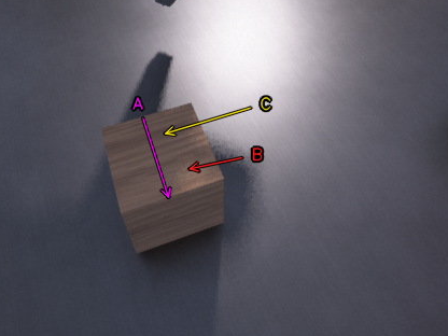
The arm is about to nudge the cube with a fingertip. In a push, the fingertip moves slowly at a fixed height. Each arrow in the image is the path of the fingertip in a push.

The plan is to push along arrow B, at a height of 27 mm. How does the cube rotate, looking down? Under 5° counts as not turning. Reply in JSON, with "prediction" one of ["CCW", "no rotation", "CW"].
{"prediction": "no rotation"}
